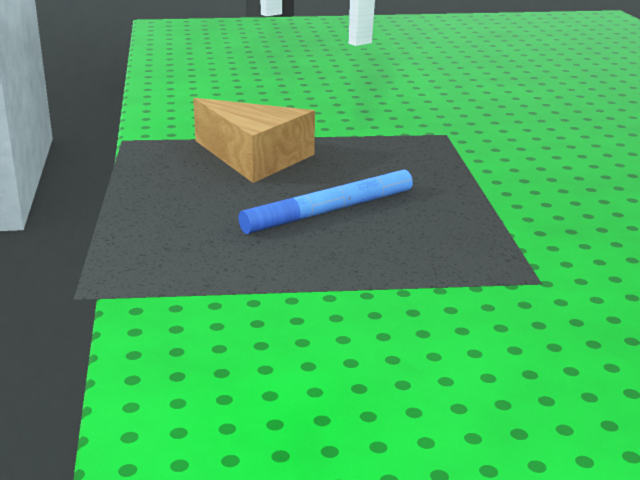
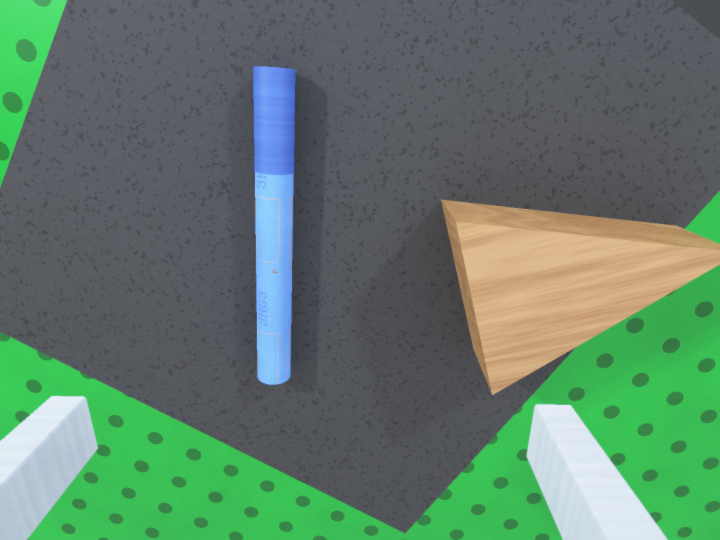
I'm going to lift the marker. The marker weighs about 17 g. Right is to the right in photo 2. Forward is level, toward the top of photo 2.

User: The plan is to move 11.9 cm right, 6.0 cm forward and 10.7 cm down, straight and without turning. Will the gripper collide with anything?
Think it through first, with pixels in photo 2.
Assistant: Path of the gripper's tip: [309, 427] to [653, 113]
Height above the table: 12.5 cm to 1.8 cm
Nothing is in the way.
Answer: No.

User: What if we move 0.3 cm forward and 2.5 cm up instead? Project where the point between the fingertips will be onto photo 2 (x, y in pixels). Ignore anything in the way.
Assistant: [289, 516]

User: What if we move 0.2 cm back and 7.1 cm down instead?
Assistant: [334, 299]

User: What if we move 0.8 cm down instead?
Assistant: [313, 403]

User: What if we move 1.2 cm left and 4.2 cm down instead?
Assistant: [287, 332]

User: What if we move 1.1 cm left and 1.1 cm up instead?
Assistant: [246, 464]

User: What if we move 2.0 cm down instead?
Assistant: [319, 377]

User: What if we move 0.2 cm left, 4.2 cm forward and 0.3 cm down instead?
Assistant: [289, 232]
